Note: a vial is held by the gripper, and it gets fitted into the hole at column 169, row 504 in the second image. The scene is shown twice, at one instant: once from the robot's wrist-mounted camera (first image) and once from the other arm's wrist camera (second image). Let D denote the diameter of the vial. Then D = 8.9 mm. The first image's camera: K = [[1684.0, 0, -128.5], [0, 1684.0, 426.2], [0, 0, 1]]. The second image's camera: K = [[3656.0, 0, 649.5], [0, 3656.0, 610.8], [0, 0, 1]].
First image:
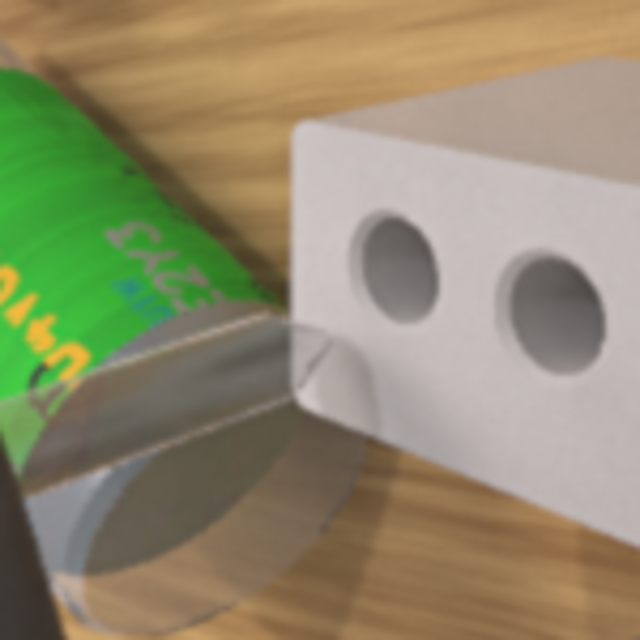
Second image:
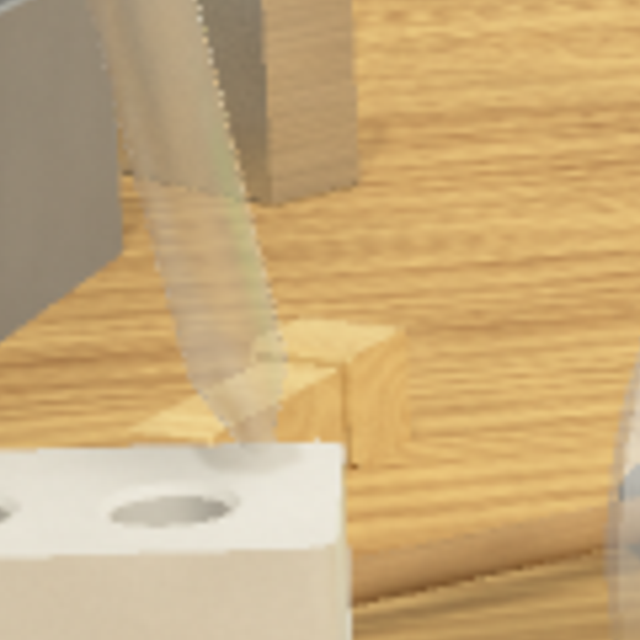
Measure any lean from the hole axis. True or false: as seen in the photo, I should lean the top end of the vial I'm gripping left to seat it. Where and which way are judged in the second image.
False

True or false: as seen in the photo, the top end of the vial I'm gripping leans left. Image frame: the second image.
True

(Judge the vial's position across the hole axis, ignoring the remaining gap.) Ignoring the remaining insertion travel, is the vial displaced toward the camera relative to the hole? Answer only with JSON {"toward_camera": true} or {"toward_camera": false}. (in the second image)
{"toward_camera": false}

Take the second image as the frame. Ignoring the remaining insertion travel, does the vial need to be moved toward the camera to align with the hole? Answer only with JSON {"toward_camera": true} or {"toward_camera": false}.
{"toward_camera": true}

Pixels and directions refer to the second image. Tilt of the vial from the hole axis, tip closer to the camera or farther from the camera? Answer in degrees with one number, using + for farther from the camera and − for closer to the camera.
1
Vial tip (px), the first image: [323, 339]
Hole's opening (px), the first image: [392, 273]
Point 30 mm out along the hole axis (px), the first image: [133, 342]
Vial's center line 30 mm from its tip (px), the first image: [112, 415]
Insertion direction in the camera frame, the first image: [0.89, -0.24, 0.39]
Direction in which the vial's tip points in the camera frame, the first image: [0.79, -0.26, 0.55]
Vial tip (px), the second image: [259, 452]
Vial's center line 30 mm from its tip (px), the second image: [175, 128]
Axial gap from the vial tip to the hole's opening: 2 mm
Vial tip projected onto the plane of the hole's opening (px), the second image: [261, 473]
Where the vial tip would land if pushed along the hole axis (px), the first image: [338, 335]
